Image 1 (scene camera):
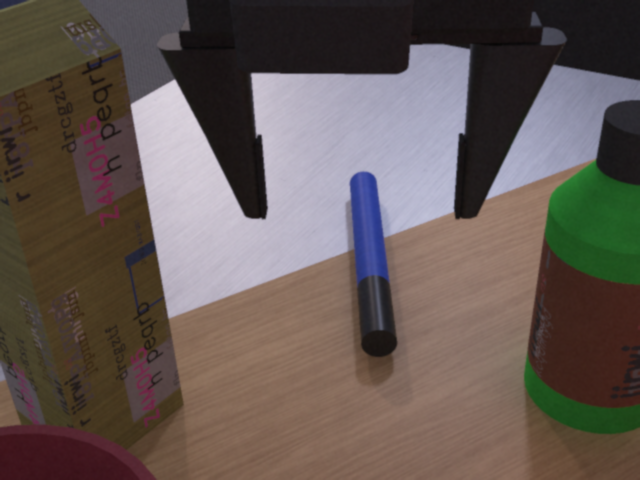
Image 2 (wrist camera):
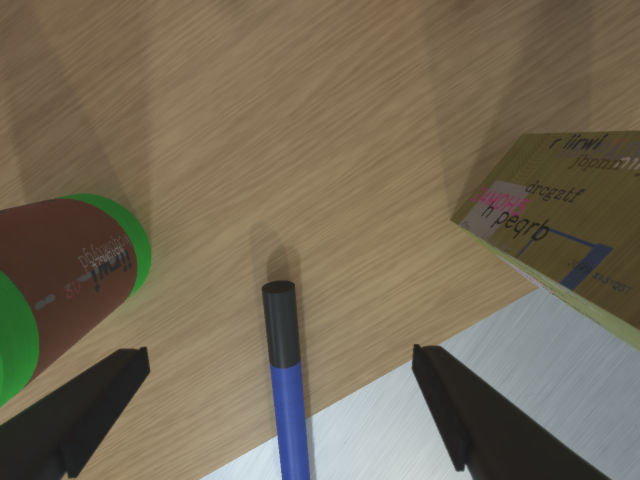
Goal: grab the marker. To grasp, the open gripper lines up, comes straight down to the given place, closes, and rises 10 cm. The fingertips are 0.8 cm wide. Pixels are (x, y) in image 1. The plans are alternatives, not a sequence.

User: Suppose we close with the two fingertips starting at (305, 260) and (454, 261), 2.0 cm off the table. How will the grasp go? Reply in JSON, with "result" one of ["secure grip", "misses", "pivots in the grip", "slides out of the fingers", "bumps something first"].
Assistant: {"result": "misses"}

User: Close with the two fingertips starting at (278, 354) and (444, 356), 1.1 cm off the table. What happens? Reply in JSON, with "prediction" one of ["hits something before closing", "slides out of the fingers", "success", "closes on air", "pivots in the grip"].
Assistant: {"prediction": "closes on air"}

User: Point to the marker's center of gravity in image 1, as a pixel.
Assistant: (370, 253)

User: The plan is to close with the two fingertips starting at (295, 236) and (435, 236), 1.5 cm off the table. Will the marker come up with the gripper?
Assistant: No.

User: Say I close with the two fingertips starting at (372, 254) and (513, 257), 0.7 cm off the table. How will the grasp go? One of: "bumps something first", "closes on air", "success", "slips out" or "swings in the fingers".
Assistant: bumps something first

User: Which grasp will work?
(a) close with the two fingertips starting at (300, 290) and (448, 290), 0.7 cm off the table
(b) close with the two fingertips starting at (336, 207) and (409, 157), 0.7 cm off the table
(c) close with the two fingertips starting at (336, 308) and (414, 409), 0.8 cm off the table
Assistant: (a)

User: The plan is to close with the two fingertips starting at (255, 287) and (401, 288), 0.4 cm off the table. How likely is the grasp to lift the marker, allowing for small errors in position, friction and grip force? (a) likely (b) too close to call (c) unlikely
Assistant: a

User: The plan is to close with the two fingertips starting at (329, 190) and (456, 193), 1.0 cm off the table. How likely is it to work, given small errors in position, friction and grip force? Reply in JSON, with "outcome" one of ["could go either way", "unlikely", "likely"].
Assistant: {"outcome": "could go either way"}
